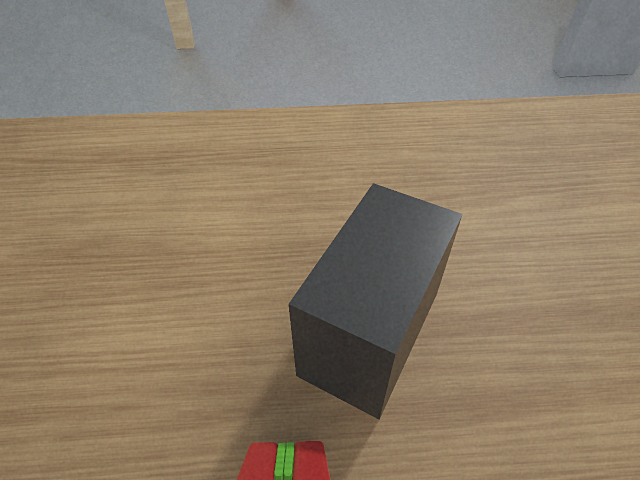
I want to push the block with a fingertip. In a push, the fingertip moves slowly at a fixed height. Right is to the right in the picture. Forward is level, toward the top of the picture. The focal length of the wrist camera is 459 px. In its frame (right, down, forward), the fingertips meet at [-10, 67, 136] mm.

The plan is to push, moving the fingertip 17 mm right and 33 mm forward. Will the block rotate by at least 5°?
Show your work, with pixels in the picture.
The push goes from [287, 468] to [341, 364].
In the picture, it goes mostly up.
The center of mass is at [376, 298]. Projected to the push's height, it's at [374, 311].
The push's line passes through the center of mass.
Pushing up, through the center of mass, slides it with almost no turn.
Answer: No
